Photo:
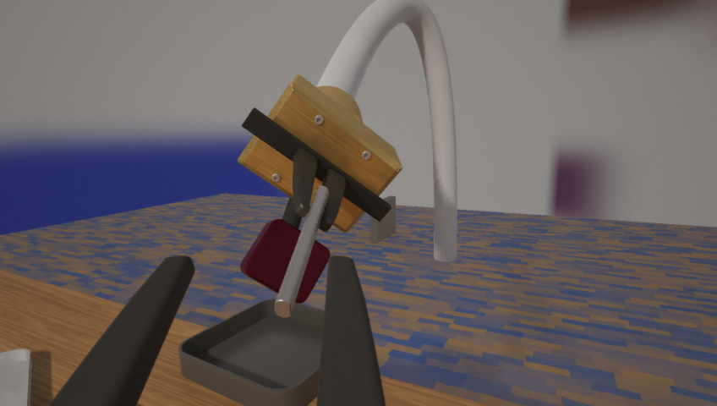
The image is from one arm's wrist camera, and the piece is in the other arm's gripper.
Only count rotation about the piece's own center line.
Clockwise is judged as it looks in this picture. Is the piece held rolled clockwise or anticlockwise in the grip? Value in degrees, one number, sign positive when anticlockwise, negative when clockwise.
31.7

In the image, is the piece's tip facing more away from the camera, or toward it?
toward
